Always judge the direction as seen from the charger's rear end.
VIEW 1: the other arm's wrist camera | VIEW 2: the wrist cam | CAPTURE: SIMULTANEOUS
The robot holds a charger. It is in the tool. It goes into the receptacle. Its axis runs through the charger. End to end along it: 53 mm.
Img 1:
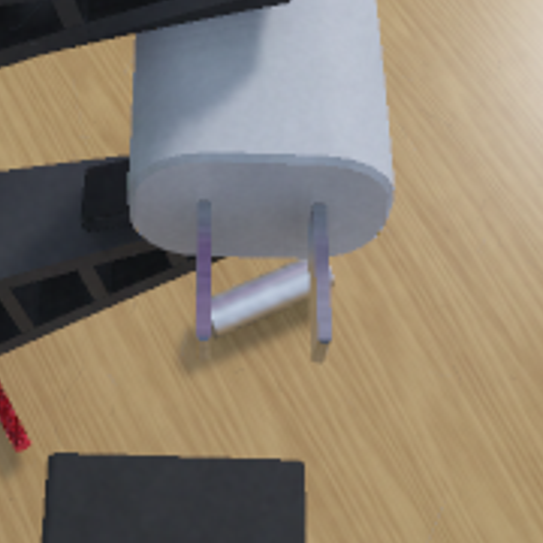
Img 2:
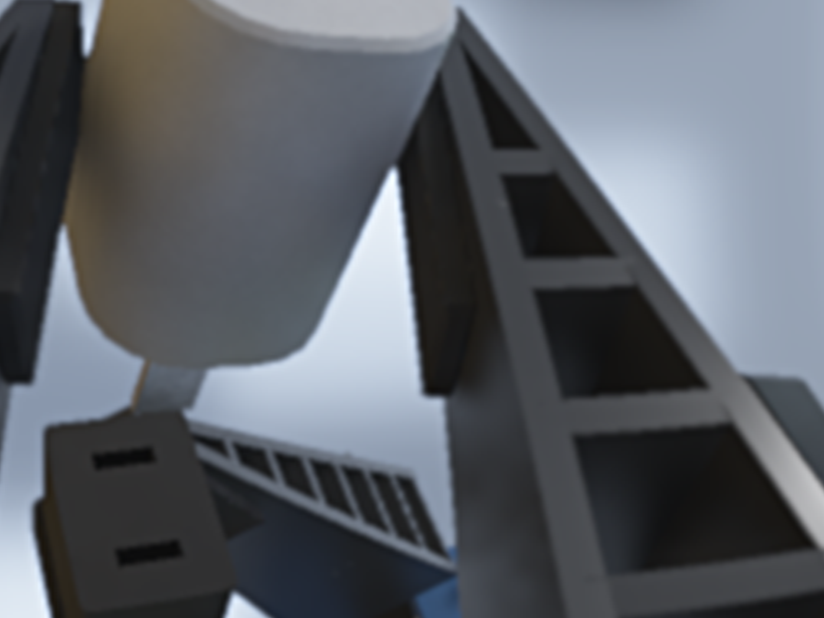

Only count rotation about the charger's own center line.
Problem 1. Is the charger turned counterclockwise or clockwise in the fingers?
counterclockwise

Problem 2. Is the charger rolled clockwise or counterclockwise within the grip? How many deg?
counterclockwise, 16 deg
